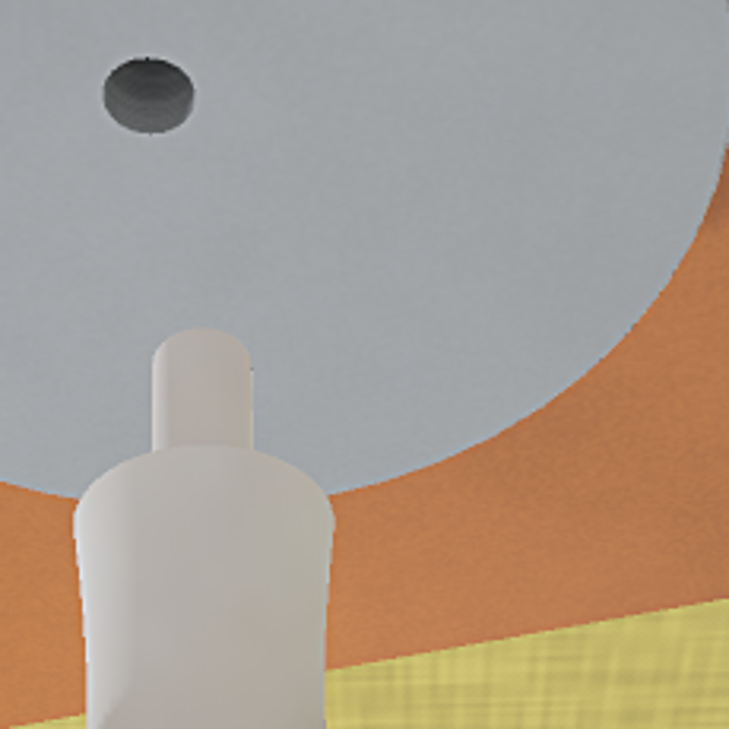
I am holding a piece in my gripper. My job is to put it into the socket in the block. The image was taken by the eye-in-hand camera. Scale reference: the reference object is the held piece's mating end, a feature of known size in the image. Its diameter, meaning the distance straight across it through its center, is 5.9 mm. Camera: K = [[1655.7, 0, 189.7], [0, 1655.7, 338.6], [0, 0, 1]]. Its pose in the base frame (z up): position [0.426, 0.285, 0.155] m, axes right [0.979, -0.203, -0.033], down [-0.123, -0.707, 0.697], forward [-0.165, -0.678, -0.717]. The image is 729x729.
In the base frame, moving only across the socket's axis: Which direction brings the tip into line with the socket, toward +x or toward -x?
-x

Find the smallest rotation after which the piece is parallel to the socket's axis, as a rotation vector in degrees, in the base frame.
[-3, -2, 0]

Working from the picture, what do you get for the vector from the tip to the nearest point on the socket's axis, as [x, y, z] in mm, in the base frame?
[-4.6, 0.5, 0.0]

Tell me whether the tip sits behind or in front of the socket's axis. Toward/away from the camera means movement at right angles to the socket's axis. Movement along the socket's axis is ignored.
In front

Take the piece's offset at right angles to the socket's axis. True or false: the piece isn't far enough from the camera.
True

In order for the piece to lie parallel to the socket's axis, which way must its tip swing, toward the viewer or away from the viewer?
Away

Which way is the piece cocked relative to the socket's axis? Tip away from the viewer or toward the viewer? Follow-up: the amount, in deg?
Toward, 2.2°

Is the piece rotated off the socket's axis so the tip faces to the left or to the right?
Left

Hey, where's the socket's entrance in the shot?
(148, 96)

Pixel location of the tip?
(201, 360)

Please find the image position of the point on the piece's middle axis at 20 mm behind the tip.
(205, 640)

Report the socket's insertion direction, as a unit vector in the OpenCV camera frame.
[0.03, -0.70, 0.72]

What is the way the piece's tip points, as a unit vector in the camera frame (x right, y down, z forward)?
[0.00, -0.73, 0.69]

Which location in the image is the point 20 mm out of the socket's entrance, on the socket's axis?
(133, 281)

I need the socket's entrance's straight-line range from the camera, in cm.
12.2 cm

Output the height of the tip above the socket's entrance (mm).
27.4 mm

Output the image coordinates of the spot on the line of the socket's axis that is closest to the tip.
(126, 363)

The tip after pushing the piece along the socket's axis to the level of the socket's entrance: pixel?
(212, 93)

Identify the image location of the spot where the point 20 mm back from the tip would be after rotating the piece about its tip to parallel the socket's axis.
(191, 631)
